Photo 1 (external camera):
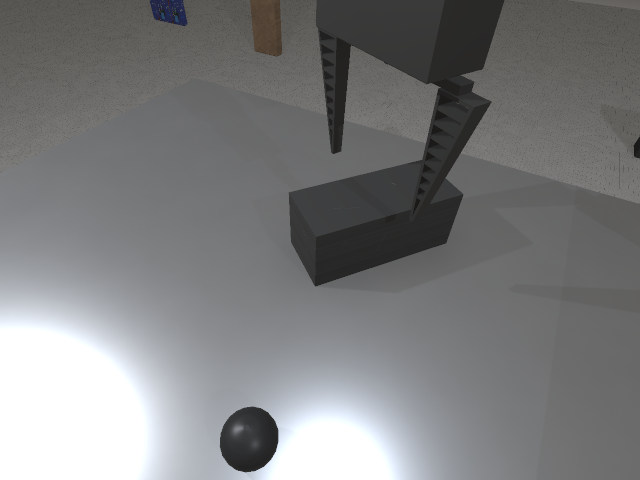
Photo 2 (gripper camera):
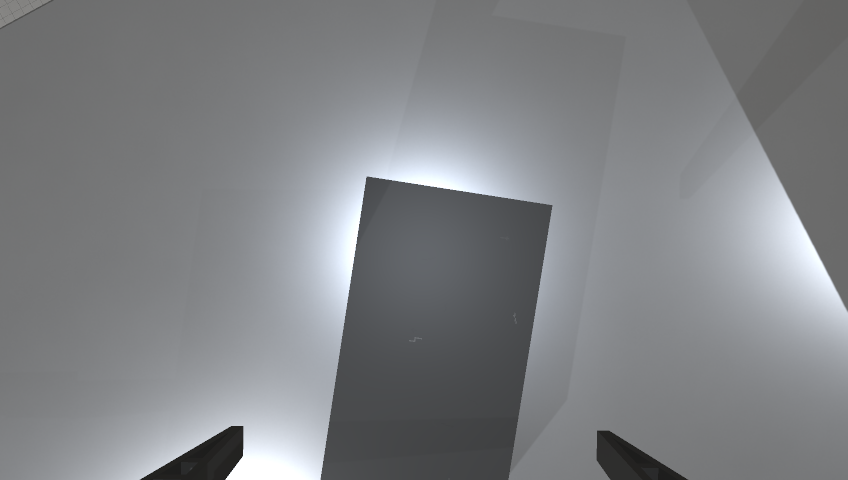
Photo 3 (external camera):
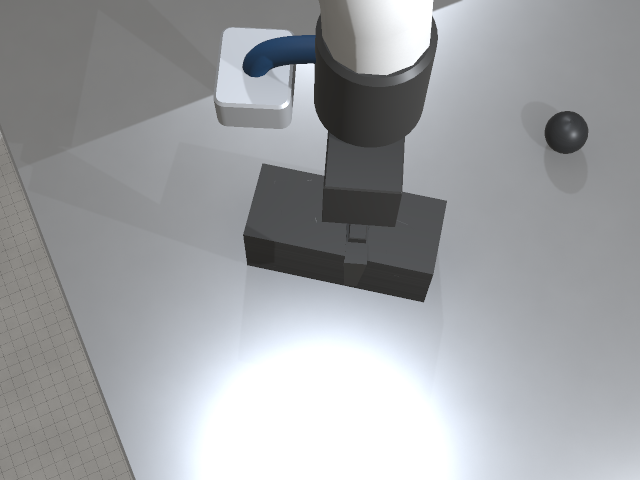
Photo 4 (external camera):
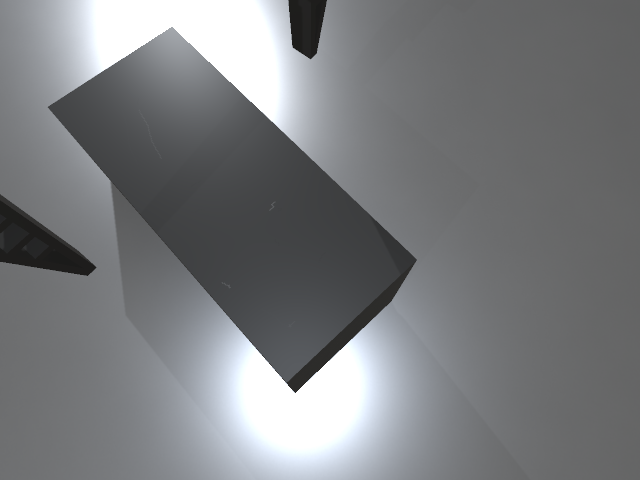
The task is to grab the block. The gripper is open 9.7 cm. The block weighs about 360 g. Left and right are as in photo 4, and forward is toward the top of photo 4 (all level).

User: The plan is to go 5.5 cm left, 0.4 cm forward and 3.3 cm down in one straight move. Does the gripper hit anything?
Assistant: Yes.
